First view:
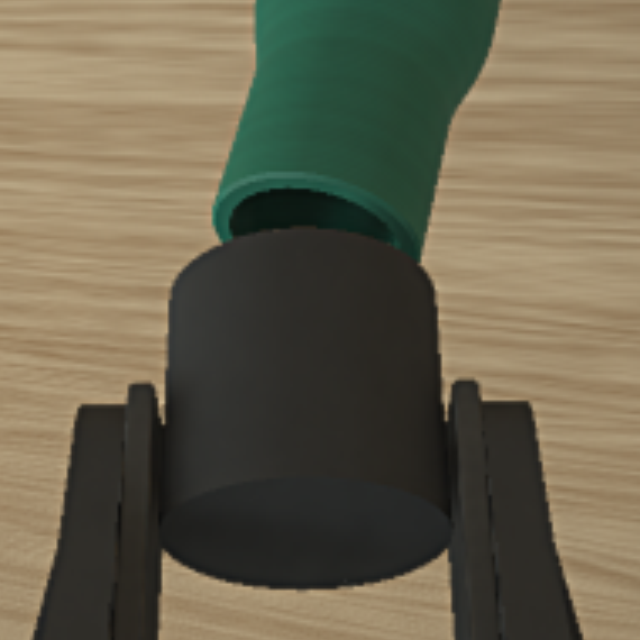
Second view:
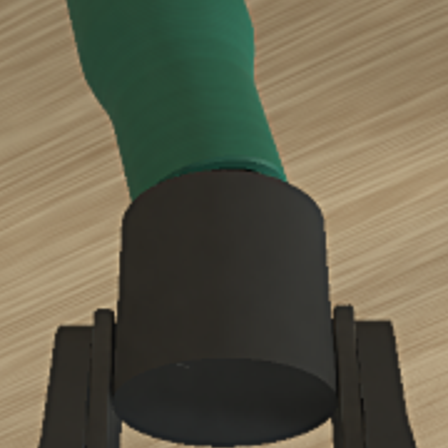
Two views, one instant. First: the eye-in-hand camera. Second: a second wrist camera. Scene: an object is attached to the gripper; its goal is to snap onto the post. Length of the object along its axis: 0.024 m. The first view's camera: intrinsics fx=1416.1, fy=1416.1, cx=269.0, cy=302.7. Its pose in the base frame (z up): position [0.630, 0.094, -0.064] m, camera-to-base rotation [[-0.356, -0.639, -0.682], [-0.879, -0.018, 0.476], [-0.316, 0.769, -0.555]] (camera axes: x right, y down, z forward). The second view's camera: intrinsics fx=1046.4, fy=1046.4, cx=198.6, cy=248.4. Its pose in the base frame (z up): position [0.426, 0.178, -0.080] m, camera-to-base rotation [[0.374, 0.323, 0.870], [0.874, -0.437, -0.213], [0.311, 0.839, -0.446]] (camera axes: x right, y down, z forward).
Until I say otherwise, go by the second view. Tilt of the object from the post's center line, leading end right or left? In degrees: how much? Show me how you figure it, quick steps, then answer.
Leading end at [222, 228]
20 mm back along its center line: [224, 376]
If it were straight, that would be at [264, 371]
The difference has a component of 40.1 px left
At about 8.84 px/mm, that's 40.1 / 8.84 = 4.5 mm
Its back end leans asin(4.5 / 20) = 13° that way, so its leading end points right
Final answer: 13° right
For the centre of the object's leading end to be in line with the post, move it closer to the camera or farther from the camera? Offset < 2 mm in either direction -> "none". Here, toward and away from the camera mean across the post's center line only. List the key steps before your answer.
The second view: leading end at [222, 228], post at [213, 208]
The first view: leading end at [302, 301], post at [314, 242]
Let g be the gap along the axis, d the offset away from the second view's camera, and s the offset to the right in the second view
s ≈ 0.4 mm
In the second view it looks 2.7 mm out along the axis: 0.83 g + 0.55 d = 2.7
In the first view it looks 5.7 mm out along the axis: 0.84 g - 0.53 d + 0.15 s = 5.7
Solving: g = 5.0 mm, d = -2.7 mm
Final answer: Farther
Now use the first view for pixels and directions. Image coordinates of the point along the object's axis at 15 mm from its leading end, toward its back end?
[303, 446]
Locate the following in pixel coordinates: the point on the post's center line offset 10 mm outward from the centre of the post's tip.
[290, 331]
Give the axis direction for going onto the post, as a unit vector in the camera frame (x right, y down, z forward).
[0.23, -0.83, 0.50]
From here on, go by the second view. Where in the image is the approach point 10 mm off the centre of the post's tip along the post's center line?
[232, 273]
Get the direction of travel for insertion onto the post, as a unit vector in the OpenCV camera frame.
[-0.23, -0.82, 0.52]
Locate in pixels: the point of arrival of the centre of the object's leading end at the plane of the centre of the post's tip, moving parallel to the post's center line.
[213, 195]
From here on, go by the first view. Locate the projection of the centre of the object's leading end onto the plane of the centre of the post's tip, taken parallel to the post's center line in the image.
[313, 258]
